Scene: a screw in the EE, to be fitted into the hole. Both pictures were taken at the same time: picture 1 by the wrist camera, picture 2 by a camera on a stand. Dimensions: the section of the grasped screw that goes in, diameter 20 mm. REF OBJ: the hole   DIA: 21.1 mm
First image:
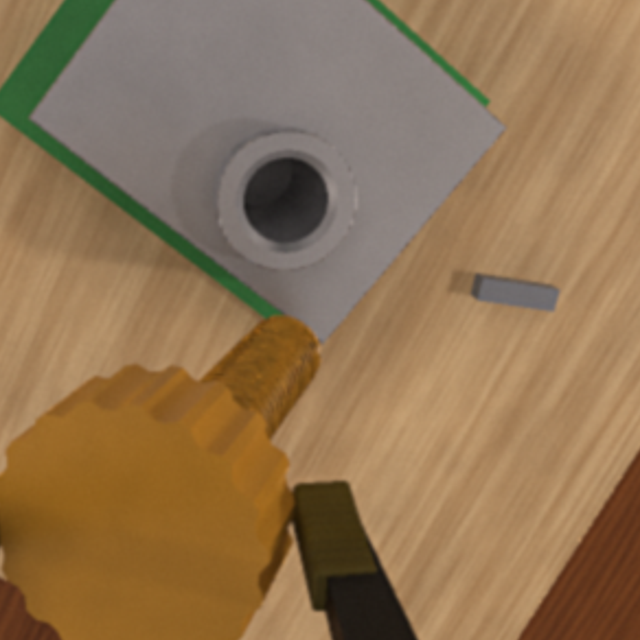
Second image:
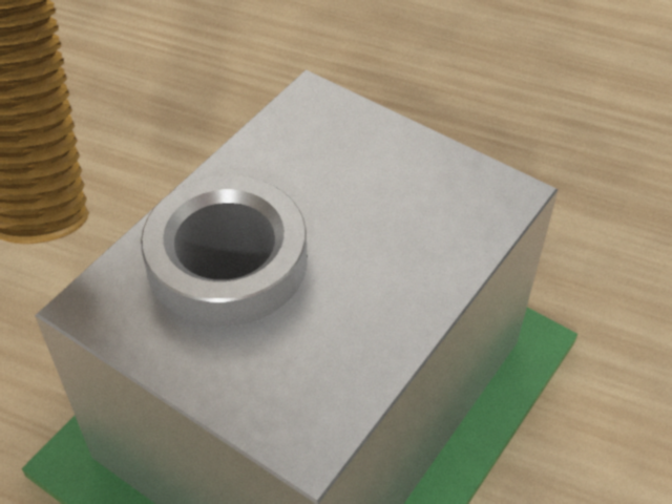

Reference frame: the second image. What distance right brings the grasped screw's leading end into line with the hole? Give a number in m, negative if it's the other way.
0.0355
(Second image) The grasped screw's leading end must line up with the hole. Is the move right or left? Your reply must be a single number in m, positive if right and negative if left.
0.0355
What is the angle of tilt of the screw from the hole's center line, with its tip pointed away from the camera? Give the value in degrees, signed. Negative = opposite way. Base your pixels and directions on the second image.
-22.5
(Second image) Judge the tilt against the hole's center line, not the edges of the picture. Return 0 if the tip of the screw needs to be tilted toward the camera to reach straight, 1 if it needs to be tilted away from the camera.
1
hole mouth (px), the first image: (287, 202)
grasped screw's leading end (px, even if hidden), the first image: (283, 352)
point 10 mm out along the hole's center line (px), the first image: (293, 209)
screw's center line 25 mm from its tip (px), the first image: (256, 384)
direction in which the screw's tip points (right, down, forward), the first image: [0.30, -0.31, 0.90]
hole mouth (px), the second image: (223, 233)
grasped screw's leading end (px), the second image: (40, 223)
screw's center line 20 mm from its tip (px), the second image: (22, 130)
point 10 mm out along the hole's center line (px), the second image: (219, 201)
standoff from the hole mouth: 0.0049 m
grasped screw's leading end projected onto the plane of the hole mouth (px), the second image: (45, 239)
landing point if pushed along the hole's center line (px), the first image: (281, 346)
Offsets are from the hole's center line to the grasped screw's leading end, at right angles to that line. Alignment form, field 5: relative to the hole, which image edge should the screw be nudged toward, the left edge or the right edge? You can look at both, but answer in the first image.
Right edge
